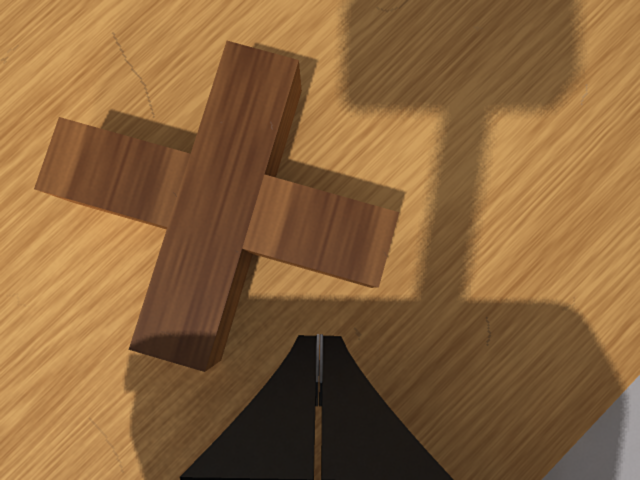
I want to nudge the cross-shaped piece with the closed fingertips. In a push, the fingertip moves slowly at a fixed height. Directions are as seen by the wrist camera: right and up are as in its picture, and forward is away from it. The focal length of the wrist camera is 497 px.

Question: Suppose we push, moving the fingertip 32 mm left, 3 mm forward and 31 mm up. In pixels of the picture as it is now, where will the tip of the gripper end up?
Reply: (202, 232)

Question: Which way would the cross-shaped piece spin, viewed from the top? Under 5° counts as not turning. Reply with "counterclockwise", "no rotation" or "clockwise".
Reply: clockwise
